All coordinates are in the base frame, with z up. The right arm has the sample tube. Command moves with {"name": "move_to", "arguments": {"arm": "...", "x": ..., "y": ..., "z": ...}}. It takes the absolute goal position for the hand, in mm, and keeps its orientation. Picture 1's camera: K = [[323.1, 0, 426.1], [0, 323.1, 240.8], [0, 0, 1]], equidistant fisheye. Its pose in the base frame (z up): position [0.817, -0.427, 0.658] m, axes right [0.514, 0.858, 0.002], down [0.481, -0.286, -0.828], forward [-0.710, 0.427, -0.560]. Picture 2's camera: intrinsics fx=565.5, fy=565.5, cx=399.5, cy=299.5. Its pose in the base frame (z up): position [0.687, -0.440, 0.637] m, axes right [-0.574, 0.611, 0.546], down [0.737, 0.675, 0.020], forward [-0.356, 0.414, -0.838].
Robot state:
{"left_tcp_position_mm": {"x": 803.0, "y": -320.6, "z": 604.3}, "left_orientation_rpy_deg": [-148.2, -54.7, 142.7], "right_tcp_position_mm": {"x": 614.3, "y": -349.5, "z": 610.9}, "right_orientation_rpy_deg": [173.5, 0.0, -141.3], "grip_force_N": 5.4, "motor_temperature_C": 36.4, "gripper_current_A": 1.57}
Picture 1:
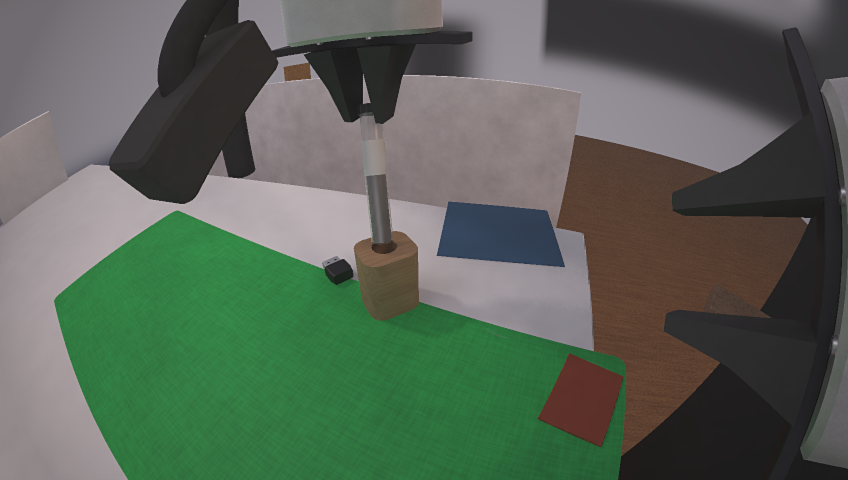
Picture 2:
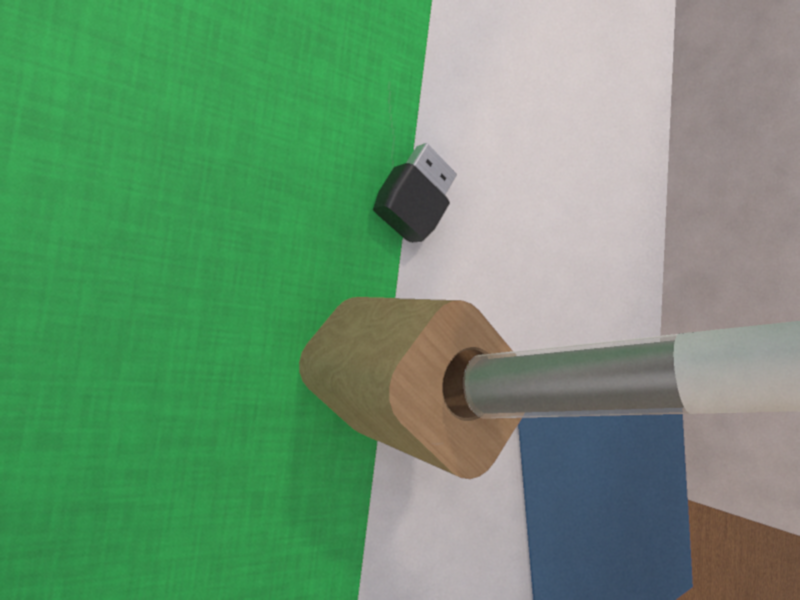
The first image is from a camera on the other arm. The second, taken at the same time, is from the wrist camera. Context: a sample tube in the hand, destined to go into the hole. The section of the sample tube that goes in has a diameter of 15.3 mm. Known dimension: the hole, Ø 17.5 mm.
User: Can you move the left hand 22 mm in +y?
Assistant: {"name": "move_to", "arguments": {"arm": "left", "x": 803.0, "y": -298.6, "z": 604.3}}
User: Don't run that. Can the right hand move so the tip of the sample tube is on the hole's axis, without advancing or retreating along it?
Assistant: {"name": "move_to", "arguments": {"arm": "right", "x": 613.3, "y": -348.1, "z": 610.9}}
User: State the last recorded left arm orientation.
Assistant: [-148.2, -54.7, 142.7]
